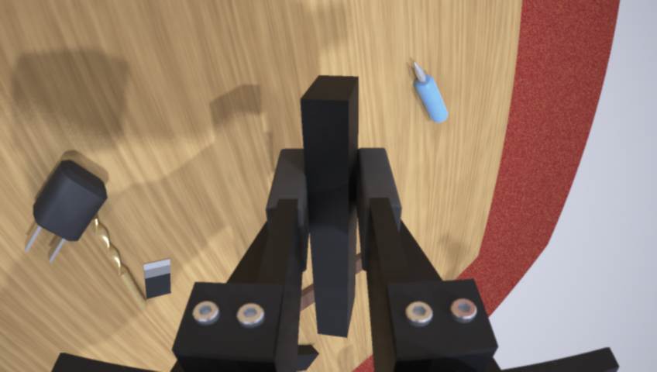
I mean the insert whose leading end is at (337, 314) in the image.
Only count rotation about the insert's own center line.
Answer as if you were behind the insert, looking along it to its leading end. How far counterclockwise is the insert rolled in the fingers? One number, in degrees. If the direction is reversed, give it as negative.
-11
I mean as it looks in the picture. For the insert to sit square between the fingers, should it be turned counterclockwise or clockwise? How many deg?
counterclockwise, 11°
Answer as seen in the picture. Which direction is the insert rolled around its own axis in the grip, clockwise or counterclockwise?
clockwise
